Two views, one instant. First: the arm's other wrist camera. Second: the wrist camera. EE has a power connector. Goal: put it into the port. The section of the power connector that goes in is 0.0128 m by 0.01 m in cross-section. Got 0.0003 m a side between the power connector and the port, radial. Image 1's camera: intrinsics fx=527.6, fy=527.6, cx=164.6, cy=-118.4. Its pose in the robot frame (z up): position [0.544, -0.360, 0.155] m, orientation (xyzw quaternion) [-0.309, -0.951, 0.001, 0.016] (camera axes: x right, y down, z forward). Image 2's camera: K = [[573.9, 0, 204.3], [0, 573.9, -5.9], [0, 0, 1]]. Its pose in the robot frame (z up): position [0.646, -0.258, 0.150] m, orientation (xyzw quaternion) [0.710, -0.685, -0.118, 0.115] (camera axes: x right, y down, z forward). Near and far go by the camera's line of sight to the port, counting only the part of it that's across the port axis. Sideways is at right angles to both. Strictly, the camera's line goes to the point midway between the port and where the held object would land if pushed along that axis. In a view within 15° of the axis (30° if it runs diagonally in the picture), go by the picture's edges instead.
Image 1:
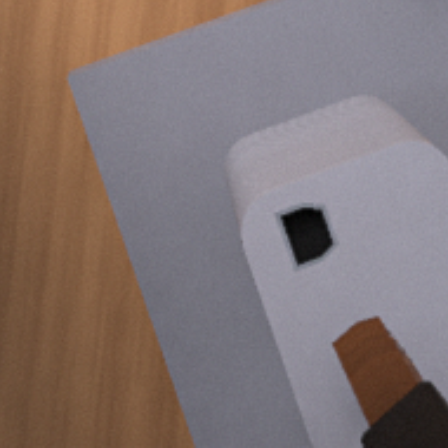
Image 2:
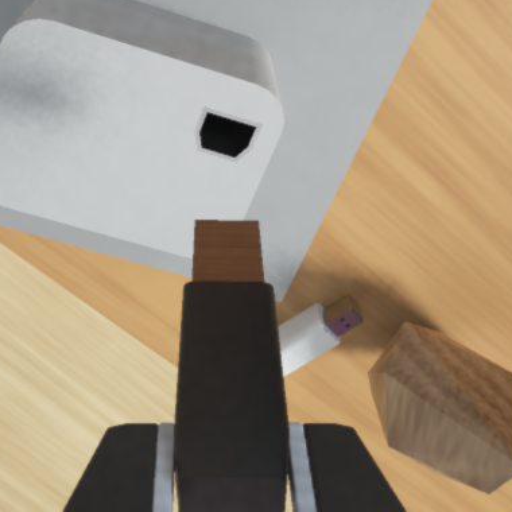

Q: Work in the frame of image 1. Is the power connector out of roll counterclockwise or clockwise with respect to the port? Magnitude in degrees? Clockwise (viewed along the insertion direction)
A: 19° counterclockwise
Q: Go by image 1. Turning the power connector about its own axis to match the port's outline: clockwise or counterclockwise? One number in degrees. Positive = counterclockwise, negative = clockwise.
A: -19
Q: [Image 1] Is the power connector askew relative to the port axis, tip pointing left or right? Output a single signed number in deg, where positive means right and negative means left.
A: -2
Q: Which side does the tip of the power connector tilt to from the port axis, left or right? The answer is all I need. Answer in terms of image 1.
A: left
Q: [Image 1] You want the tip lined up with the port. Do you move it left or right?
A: left
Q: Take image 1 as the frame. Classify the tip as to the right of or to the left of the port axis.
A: right
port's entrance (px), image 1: (308, 233)
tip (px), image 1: (372, 350)
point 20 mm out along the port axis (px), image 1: (336, 293)
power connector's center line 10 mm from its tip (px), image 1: (398, 401)
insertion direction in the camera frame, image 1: [-0.03, 0.01, 1.00]
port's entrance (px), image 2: (225, 136)
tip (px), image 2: (226, 238)
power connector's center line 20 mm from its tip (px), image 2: (228, 327)
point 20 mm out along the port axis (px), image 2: (227, 185)
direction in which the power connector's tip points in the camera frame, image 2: [0.02, -0.36, 0.93]
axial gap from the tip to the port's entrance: 34.8 mm
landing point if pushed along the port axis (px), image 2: (222, 141)
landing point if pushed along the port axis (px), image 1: (314, 231)
